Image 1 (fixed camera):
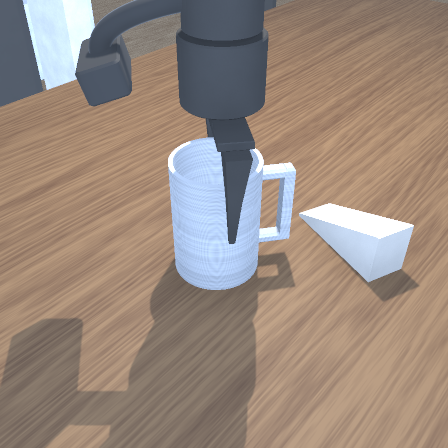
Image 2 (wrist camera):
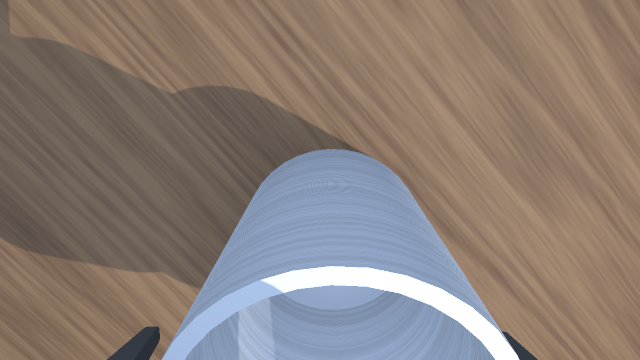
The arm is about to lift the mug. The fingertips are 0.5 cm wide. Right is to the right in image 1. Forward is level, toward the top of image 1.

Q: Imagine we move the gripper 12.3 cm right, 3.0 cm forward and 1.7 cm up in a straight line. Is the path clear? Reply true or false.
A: true
